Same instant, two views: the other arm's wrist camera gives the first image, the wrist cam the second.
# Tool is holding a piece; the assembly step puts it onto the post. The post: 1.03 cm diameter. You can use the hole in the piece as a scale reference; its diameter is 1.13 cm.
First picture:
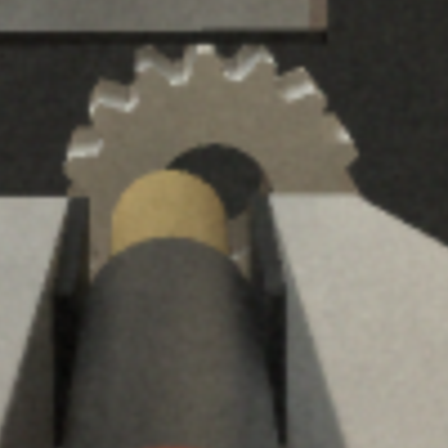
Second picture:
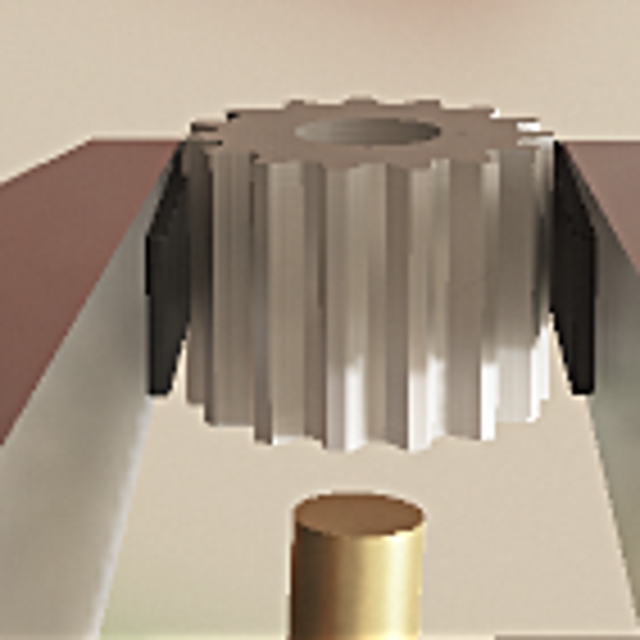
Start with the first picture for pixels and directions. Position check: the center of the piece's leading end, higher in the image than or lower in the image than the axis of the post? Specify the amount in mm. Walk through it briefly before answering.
Leading end at [213, 203], post at [169, 226]
Gap along the axis ≈ 8.5 mm
Pushed straight on, it lands at [215, 223]
Its miss has a component of 3.2 px up in the image
Scale that way ≈ 10.92 px/mm
Offset = 3.2 / 10.92 = 0.3 mm
=> Higher, 0.3 mm
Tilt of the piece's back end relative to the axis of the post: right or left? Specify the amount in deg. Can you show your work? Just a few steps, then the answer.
Leading end at [213, 203]
20 mm back along its center line: [207, 172]
If it were straight, that would be at [209, 163]
The difference has a component of 2.5 px left
At about 9.87 px/mm, that's 2.5 / 9.87 = 0.3 mm
Its back end leans asin(0.3 / 20) = 1° that way, so its leading end points right
=> Left, 1 deg
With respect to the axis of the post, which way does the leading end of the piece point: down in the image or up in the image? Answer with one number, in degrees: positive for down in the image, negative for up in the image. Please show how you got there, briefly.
Leading end at [213, 203]
20 mm back along its center line: [207, 172]
If it were straight, that would be at [209, 163]
The difference has a component of 8.6 px down in the image
At about 9.7 px/mm, that's 8.6 / 9.7 = 0.9 mm
Its back end leans asin(0.9 / 20) = 3° that way, so its leading end points up in the image
=> -3
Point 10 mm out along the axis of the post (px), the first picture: [169, 204]
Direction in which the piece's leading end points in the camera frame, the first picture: [0.06, 0.17, -0.98]
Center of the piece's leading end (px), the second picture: [368, 394]
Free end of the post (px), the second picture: [359, 514]
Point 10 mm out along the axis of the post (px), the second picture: [365, 390]
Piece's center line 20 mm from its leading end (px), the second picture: [369, 145]
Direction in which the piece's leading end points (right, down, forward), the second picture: [-0.01, 0.98, 0.21]
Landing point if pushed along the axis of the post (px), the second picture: [363, 496]
